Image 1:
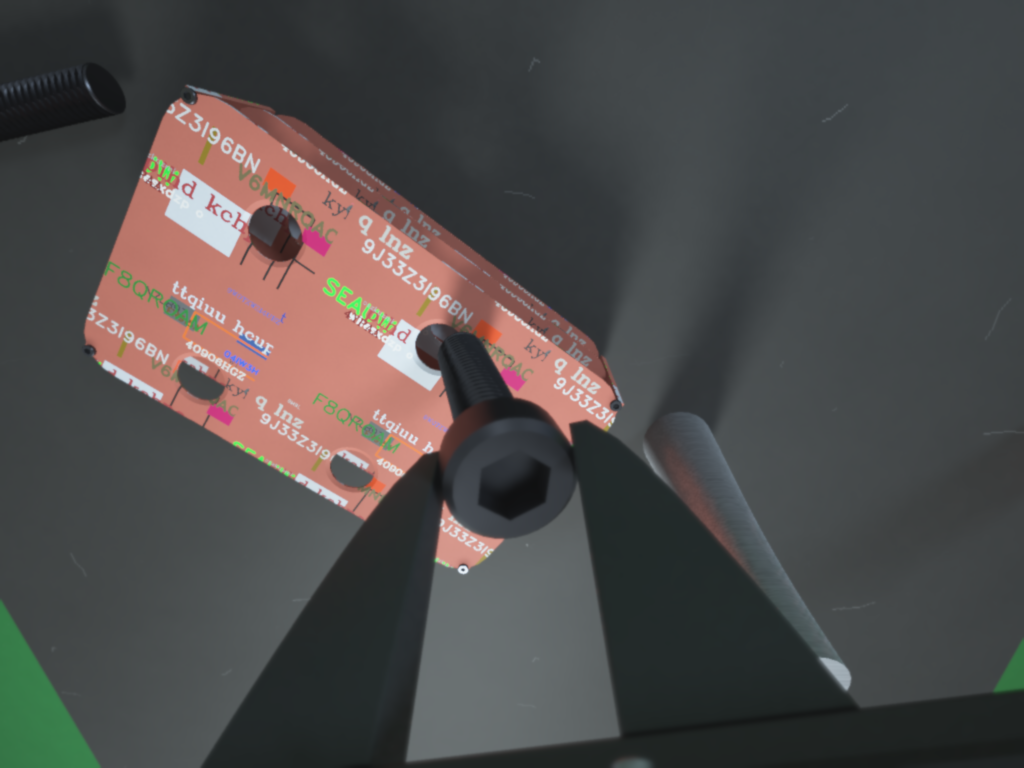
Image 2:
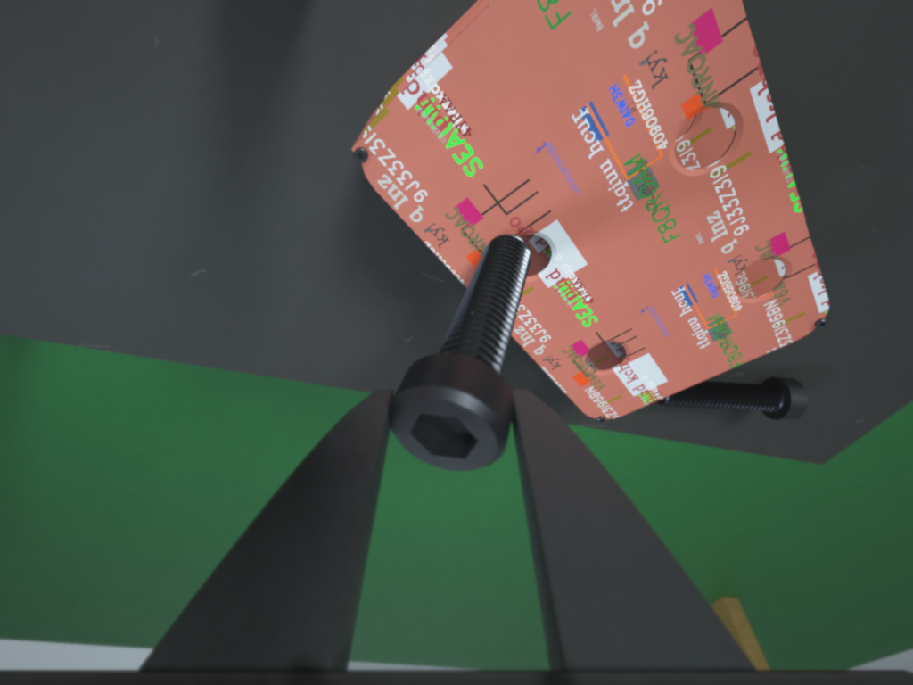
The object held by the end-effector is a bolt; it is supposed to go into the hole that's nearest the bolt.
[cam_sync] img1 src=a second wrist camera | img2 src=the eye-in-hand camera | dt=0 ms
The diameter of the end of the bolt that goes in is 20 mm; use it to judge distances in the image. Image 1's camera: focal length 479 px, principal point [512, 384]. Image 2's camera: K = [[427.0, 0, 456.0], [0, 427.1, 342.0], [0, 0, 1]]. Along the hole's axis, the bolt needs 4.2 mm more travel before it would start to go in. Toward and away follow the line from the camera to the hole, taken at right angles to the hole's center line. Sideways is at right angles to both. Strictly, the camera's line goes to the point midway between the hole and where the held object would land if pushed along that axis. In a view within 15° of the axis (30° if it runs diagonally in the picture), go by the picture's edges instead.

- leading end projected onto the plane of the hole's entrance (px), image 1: [463, 351]
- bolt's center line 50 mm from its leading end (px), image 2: [483, 324]
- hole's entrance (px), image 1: [439, 348]
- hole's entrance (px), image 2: [527, 257]
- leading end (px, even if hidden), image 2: [508, 255]
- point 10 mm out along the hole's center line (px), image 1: [435, 356]

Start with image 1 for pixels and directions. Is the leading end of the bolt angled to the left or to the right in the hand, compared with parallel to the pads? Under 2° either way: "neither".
left
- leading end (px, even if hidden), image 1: [461, 354]

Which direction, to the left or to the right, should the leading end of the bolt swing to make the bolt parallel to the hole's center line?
right

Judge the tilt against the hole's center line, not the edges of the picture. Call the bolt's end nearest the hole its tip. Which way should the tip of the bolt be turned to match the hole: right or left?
Right

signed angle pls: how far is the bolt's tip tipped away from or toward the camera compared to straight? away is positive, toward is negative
+9°
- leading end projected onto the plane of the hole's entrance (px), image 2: [507, 250]
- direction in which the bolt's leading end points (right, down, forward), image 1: [-0.21, -0.35, 0.91]
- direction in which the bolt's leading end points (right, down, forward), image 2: [0.25, -0.61, 0.75]
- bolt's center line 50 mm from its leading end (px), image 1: [480, 401]
